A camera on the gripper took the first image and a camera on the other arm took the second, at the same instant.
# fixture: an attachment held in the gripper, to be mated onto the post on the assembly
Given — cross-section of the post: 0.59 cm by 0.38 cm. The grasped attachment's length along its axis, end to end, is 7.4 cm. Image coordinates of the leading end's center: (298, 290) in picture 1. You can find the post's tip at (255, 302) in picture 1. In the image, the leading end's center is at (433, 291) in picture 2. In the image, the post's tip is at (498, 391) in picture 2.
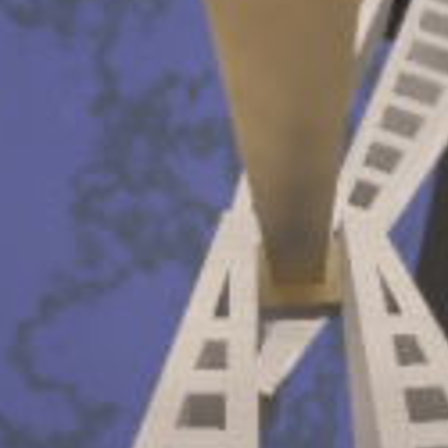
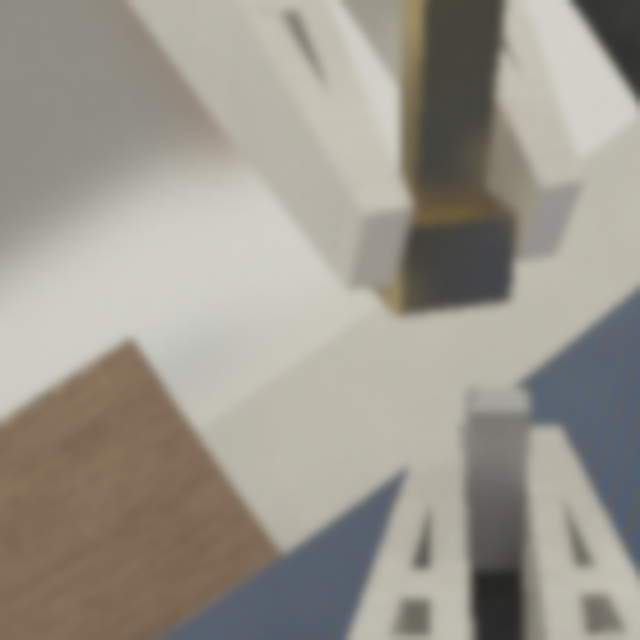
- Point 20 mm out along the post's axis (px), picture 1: (256, 261)
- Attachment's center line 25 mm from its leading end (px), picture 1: (295, 223)
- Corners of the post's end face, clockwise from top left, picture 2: (469, 384), (525, 383), (527, 399), (470, 400)
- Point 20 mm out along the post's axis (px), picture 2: (503, 180)
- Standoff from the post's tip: 10.5 mm
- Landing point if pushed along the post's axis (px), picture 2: (433, 398)
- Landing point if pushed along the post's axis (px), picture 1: (295, 310)
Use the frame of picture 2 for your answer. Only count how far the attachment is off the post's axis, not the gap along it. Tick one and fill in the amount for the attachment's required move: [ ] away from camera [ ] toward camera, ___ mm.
Away from camera, 1.4 mm
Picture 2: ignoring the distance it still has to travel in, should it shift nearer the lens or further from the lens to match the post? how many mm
further from the lens, 1.4 mm
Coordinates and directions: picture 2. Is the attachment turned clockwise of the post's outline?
No.
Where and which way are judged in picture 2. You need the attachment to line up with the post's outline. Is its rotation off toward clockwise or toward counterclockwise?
It's off toward counterclockwise.
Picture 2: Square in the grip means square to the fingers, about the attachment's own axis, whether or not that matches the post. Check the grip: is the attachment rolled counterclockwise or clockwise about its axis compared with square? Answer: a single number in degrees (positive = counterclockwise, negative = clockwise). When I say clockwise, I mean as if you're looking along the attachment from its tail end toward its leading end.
1
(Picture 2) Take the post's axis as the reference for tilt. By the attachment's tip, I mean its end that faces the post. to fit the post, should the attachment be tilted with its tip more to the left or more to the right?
right
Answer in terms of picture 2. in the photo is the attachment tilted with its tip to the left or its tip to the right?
left
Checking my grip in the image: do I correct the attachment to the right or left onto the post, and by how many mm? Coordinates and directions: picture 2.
Right, 5.8 mm
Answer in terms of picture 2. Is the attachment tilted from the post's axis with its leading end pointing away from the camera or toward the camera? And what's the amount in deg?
0°
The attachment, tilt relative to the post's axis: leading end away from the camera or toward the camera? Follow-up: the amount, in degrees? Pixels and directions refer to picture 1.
1° toward
